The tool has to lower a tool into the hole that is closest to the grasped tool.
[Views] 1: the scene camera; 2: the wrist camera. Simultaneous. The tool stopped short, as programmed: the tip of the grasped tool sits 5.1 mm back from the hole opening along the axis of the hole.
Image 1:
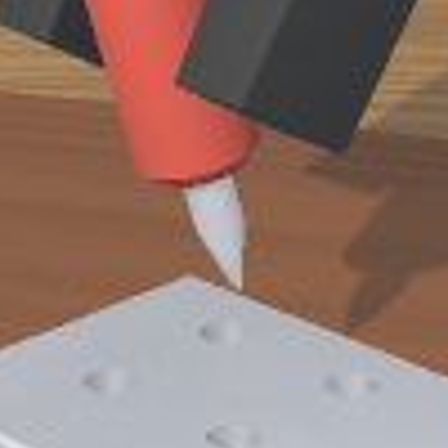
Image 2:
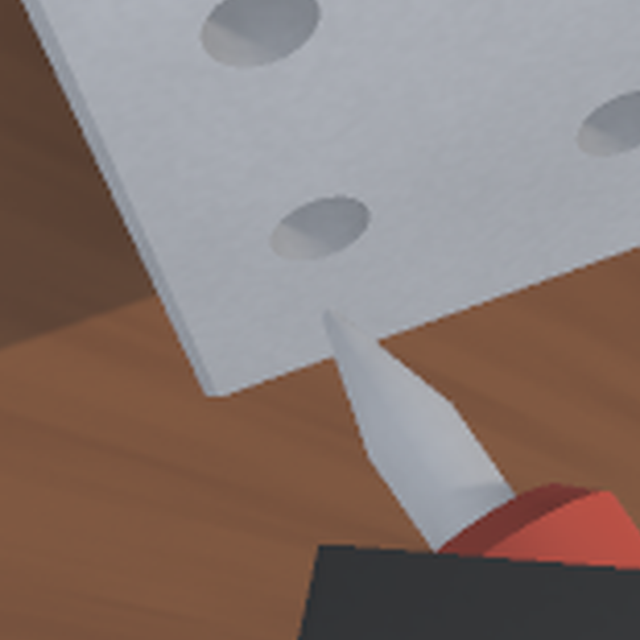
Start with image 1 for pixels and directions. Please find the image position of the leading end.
(238, 287)
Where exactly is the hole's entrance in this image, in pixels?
(225, 333)
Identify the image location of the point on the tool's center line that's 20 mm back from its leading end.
(189, 123)
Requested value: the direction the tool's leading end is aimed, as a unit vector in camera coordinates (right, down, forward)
[0.31, 0.91, 0.27]
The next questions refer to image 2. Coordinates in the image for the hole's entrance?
(320, 229)
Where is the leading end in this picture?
(327, 312)
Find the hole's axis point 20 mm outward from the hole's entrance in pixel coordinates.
(457, 546)
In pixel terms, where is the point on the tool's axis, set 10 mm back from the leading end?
(434, 465)
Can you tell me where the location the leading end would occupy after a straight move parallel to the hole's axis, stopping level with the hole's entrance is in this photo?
(293, 233)
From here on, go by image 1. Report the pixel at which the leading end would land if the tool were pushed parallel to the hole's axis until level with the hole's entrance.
(238, 330)
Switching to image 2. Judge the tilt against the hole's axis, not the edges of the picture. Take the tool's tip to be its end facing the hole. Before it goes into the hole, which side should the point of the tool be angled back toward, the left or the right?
It should be angled back toward the right.
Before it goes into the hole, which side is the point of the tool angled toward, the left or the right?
It's angled toward the left.
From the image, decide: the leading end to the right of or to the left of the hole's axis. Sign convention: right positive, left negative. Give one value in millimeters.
-1.4
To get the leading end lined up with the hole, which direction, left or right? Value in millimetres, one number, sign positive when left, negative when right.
-1.4
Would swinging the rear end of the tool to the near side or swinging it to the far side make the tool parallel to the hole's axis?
near side
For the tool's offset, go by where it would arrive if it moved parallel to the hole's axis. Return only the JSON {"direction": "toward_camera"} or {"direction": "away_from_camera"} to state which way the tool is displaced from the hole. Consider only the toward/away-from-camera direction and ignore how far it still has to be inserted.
{"direction": "toward_camera"}
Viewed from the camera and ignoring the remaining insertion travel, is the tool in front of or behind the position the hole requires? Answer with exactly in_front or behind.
in_front
